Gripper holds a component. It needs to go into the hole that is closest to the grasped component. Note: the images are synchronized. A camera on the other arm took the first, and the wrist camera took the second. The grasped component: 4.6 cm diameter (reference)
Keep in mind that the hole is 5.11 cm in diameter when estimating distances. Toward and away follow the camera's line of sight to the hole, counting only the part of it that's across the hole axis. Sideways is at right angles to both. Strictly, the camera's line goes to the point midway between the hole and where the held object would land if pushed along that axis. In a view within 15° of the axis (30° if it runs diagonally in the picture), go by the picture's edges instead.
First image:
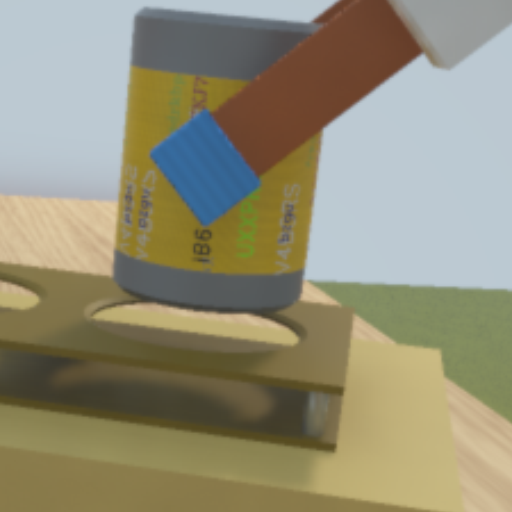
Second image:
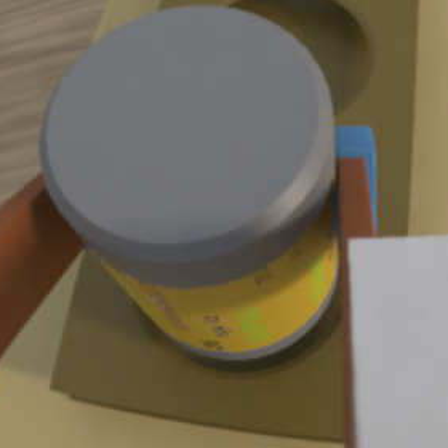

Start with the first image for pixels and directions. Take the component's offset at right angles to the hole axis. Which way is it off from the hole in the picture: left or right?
Right

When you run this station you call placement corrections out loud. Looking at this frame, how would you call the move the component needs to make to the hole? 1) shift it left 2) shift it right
1
